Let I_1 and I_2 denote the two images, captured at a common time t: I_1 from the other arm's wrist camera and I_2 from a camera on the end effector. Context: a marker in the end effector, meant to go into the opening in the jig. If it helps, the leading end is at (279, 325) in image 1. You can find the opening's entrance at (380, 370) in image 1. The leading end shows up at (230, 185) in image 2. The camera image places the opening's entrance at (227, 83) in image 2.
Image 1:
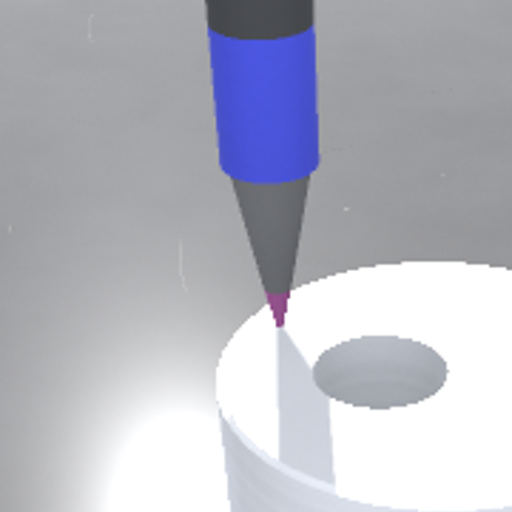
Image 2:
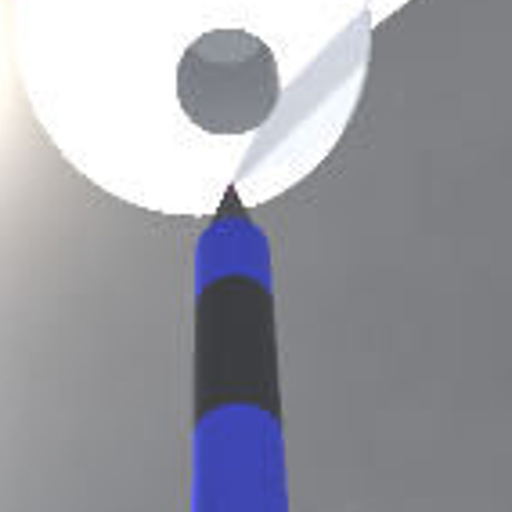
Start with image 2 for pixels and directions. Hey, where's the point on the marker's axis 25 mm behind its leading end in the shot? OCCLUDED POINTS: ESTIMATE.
(232, 254)
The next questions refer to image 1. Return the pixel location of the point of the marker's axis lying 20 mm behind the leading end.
(271, 194)
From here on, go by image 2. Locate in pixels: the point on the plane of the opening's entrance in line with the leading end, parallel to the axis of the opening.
(230, 185)
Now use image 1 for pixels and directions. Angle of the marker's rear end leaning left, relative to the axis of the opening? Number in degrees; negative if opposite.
0.0
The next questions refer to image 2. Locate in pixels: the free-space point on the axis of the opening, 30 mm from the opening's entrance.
(230, 162)
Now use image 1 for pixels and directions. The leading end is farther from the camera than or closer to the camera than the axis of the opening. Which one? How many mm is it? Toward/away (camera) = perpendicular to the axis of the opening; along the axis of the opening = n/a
12.6 mm farther
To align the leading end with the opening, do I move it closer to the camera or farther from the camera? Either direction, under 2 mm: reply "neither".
closer
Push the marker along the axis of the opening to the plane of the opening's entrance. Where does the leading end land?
(279, 326)
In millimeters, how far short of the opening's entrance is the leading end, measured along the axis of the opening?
0.1 mm
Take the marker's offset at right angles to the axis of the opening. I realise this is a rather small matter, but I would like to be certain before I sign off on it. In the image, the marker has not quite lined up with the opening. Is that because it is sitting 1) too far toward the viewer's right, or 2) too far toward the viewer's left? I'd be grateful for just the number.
2
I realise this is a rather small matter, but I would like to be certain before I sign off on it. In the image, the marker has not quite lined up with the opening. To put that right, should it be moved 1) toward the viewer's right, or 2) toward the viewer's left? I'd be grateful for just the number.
1
